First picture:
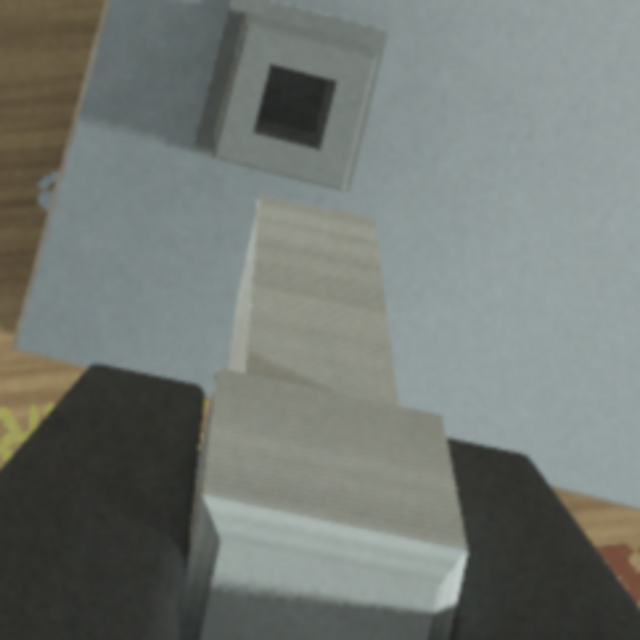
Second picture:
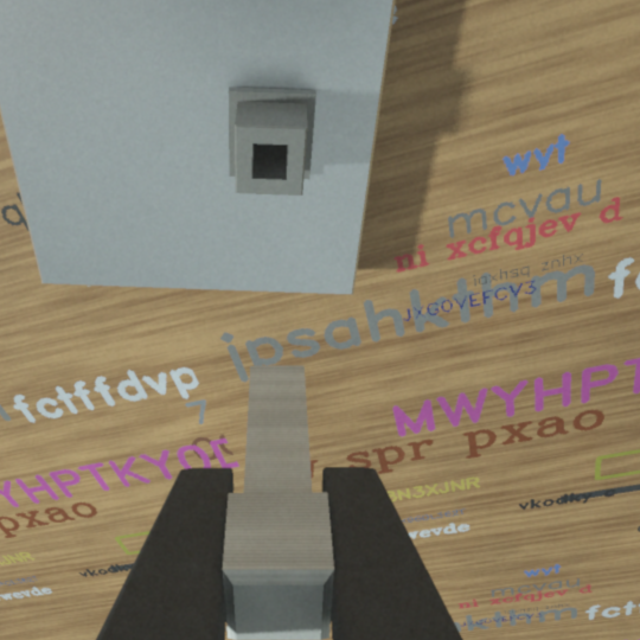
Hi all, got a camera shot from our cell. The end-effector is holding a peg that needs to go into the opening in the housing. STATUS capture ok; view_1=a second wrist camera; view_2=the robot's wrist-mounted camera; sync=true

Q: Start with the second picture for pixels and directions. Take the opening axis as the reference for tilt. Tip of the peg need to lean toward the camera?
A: Yes
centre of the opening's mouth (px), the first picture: (295, 106)
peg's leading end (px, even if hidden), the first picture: (304, 261)
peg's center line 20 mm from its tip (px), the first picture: (305, 415)
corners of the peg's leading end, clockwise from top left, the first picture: (264, 199), (366, 221), (344, 322), (243, 300)
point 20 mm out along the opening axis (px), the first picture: (303, 137)
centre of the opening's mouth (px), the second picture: (269, 162)
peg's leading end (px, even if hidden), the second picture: (277, 386)
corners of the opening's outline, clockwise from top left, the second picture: (252, 143), (288, 144), (286, 180), (251, 178)
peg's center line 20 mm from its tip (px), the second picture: (277, 479)
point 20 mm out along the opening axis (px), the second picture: (268, 208)
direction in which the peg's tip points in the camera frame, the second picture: [0.01, -0.61, 0.79]
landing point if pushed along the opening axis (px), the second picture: (280, 162)
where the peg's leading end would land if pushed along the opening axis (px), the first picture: (275, 100)
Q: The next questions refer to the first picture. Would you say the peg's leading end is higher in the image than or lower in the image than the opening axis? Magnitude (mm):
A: 0.6 mm higher
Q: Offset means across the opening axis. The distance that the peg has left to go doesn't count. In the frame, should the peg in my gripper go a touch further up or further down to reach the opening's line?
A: down
